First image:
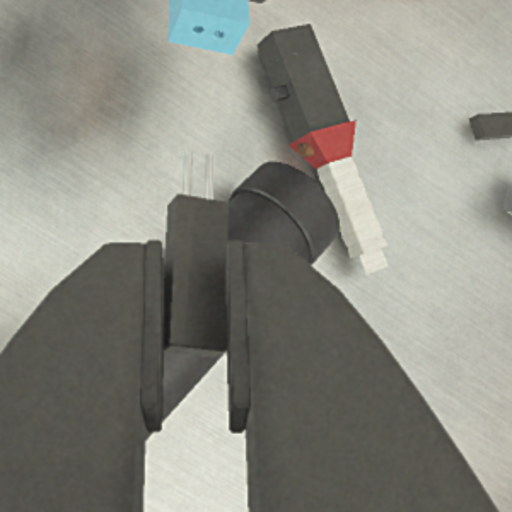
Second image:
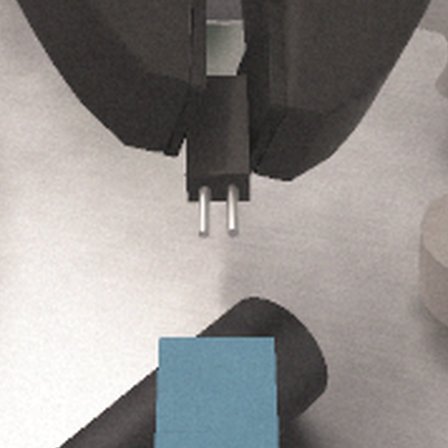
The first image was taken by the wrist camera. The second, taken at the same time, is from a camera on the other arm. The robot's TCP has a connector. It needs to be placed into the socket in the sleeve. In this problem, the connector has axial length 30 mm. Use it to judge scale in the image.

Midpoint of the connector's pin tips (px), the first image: (199, 154)
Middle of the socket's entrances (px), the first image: (208, 32)
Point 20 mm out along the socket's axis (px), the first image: (210, 130)
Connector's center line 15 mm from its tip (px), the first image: (196, 247)
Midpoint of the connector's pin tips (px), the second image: (218, 233)
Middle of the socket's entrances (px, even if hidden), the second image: (216, 359)
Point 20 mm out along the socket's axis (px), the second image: (216, 214)
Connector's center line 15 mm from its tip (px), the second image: (218, 154)
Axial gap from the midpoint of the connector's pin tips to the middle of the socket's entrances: 21.3 mm
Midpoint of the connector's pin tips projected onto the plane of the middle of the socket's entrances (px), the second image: (218, 384)
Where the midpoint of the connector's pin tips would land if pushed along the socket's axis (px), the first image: (198, 51)
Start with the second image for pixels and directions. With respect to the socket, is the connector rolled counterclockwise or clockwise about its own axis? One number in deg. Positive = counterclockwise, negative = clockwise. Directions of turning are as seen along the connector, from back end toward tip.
-2
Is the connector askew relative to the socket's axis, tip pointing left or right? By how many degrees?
0 degrees
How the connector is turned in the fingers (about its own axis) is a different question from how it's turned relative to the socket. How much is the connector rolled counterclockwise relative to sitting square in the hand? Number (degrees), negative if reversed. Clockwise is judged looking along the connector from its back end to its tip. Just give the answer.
-20
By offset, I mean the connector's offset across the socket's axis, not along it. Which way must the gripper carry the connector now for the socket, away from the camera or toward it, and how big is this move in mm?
Toward the camera, 4.9 mm.
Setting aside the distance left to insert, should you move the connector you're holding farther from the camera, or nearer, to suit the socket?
Nearer
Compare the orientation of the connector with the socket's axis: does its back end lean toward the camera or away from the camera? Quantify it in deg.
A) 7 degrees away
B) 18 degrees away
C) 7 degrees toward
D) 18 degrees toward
A
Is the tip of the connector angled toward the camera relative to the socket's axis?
Yes
